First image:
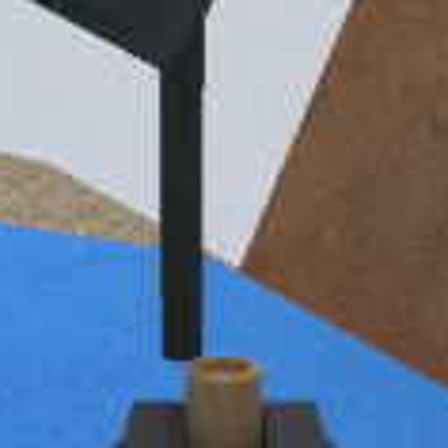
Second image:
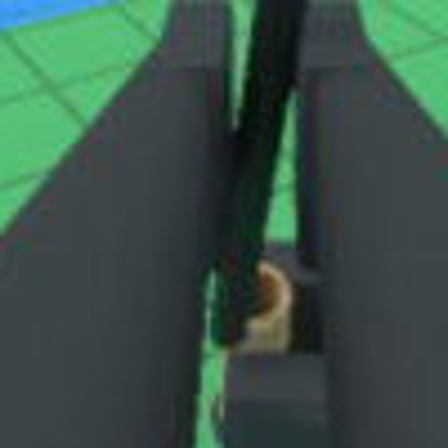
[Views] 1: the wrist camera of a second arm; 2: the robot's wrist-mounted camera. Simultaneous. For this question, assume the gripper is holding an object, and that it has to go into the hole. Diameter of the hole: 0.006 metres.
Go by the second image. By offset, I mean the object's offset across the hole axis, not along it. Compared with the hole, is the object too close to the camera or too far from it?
Too close

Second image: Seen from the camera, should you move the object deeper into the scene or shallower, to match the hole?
Deeper

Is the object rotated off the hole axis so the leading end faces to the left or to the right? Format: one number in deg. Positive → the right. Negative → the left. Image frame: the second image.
-5

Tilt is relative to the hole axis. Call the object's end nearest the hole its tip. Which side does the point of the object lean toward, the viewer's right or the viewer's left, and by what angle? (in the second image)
The viewer's left, 5°

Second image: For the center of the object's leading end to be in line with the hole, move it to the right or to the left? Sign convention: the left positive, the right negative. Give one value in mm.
-3.3

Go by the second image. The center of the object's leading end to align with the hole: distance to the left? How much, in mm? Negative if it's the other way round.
-3.3
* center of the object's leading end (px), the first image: [181, 354]
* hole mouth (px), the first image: [224, 365]
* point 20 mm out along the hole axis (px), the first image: [224, 182]
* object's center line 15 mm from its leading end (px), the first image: [181, 223]
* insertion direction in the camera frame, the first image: [0.00, 0.98, 0.18]
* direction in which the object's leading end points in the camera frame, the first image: [-0.01, 0.97, 0.25]
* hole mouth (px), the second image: [256, 293]
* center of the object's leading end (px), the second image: [227, 330]
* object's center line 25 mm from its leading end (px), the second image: [247, 208]
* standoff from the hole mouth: 0.3 mm
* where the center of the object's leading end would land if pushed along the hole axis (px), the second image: [227, 331]
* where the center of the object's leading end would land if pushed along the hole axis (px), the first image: [181, 357]

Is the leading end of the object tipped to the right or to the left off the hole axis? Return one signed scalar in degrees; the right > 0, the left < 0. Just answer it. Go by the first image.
-1
